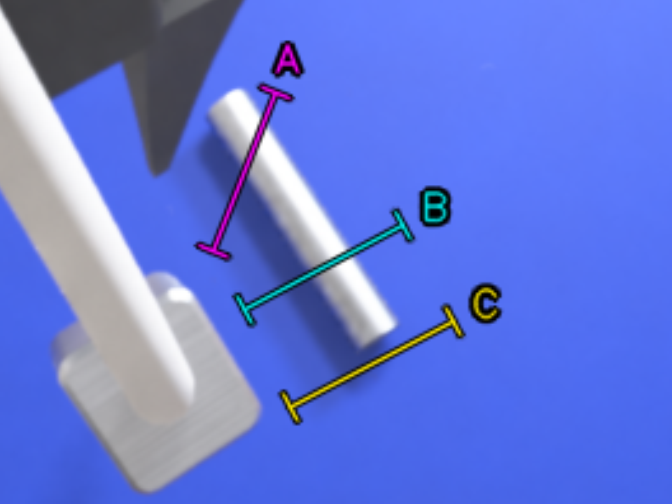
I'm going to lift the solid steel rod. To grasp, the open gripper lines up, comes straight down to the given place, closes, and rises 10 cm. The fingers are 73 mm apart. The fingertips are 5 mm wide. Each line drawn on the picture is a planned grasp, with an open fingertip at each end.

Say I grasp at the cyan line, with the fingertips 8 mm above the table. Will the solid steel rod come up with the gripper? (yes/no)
yes
